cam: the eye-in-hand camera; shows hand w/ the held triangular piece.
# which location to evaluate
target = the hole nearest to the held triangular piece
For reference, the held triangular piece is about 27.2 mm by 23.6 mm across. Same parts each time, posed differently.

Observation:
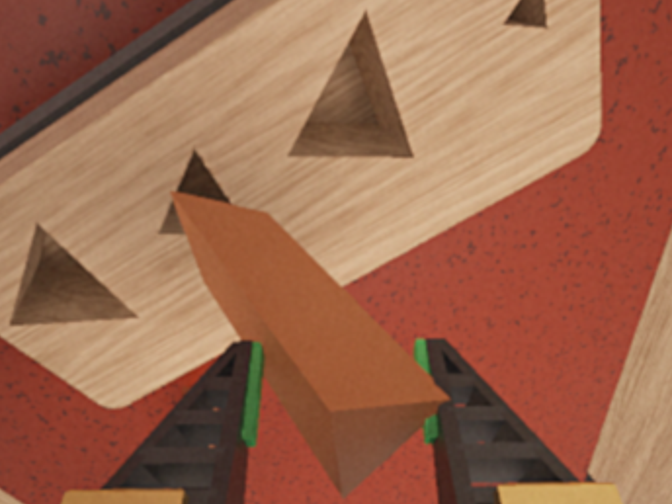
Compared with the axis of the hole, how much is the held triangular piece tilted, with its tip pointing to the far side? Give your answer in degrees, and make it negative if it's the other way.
0

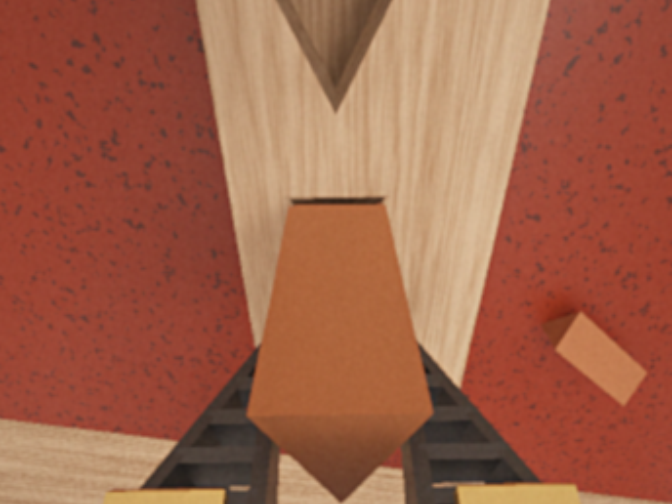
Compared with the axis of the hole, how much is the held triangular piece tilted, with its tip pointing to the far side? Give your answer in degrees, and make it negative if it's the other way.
0
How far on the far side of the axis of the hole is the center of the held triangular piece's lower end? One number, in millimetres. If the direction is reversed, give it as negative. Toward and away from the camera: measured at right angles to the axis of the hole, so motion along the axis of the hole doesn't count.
0.0

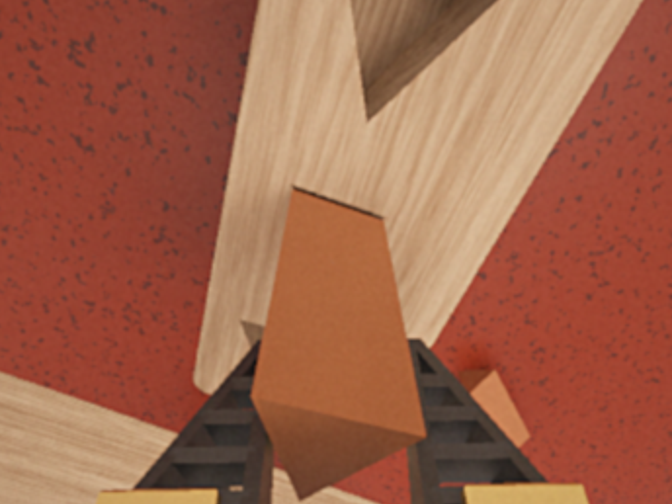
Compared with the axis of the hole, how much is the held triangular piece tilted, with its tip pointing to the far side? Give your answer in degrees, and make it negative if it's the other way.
0
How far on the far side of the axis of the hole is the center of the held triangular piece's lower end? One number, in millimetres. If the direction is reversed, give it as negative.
+0.1

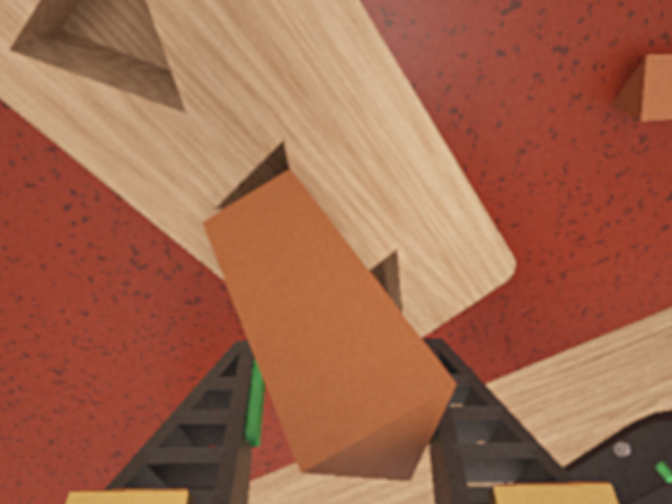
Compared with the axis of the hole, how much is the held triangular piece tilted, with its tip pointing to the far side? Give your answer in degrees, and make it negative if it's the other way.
-3
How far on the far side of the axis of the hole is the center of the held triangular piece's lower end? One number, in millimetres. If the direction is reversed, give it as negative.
+1.1

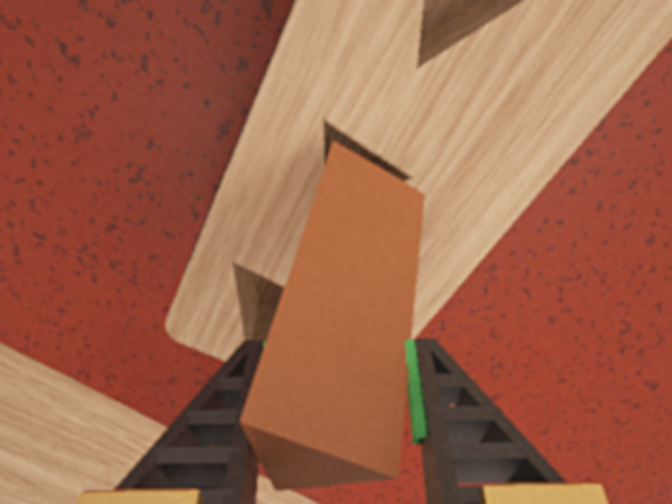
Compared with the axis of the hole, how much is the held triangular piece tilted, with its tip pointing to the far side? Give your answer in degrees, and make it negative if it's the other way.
-12
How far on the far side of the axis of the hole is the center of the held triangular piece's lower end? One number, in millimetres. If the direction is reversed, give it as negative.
+2.4
